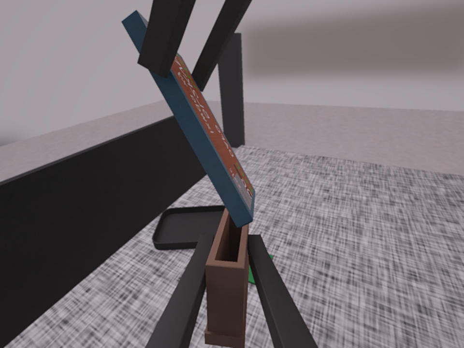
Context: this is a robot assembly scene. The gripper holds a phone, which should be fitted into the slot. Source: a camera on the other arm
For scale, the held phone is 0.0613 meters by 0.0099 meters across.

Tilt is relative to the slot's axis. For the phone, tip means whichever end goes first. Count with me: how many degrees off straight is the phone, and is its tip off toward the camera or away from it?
9 degrees, toward the camera.
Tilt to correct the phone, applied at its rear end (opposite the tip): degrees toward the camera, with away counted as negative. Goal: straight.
9°
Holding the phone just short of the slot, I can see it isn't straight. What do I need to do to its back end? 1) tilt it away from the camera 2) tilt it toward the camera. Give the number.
2
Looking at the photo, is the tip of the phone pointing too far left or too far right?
It's pointing too far right.
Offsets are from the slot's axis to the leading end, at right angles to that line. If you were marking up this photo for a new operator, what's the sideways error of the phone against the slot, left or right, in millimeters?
Right, 11 mm
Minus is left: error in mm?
11 mm
